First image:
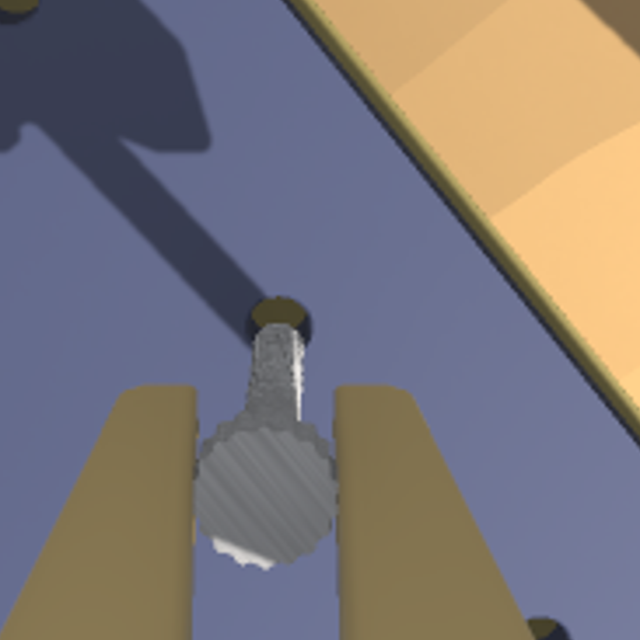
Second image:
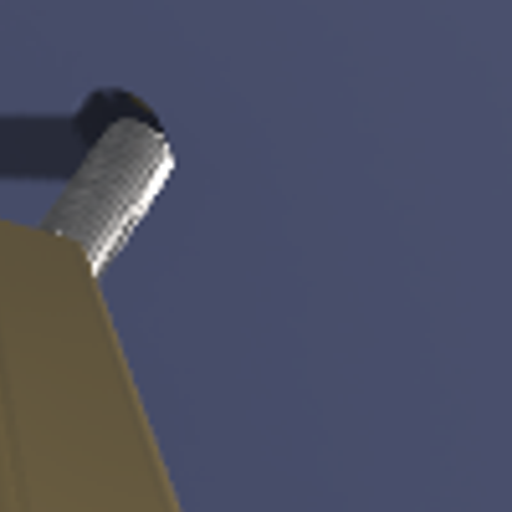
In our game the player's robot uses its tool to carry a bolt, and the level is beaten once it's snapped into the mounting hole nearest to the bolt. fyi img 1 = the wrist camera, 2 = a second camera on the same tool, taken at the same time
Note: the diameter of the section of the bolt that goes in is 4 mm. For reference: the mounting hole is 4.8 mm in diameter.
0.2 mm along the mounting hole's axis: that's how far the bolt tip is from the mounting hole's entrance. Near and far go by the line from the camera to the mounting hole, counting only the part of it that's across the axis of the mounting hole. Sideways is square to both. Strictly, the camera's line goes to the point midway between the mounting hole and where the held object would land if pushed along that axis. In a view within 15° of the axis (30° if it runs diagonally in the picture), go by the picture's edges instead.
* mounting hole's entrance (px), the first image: (279, 327)
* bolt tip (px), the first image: (278, 345)
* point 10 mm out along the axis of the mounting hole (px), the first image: (280, 373)
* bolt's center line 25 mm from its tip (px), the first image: (265, 489)
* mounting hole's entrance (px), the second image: (117, 131)
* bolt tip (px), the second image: (138, 150)
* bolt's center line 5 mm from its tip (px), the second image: (99, 207)
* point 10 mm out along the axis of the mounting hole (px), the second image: (34, 239)
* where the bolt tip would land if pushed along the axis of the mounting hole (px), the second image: (140, 148)
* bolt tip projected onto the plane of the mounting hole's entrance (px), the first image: (278, 344)

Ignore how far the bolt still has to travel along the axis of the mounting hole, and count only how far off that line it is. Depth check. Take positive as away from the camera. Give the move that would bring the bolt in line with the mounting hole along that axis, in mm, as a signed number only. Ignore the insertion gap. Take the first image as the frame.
-1.4

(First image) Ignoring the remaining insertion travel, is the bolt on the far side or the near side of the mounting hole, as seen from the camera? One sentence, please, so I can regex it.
It is on the far side.

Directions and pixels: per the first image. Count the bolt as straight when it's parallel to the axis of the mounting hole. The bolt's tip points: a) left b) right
b

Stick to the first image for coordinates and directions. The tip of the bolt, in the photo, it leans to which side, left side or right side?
right

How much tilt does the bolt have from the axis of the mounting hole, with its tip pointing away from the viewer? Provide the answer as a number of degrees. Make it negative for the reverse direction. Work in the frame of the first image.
-1

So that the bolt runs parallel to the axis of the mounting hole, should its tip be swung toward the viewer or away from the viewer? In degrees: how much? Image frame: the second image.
away, 2 deg
